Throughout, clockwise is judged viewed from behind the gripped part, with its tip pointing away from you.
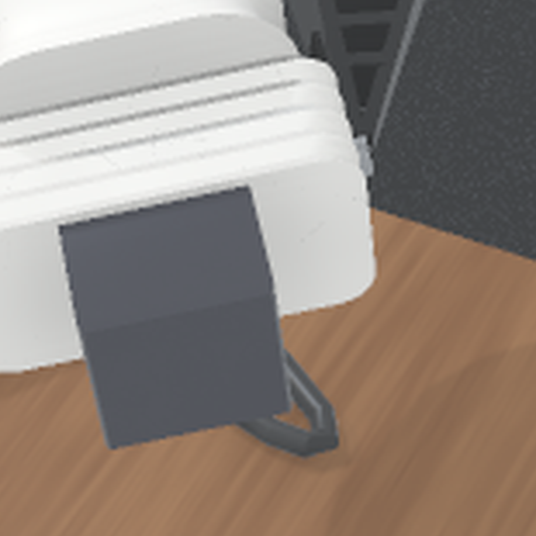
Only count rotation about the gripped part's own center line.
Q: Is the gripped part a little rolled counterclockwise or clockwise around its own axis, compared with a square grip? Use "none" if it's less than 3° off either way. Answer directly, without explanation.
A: Clockwise
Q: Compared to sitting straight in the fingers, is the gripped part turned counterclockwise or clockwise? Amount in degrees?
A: 11° clockwise
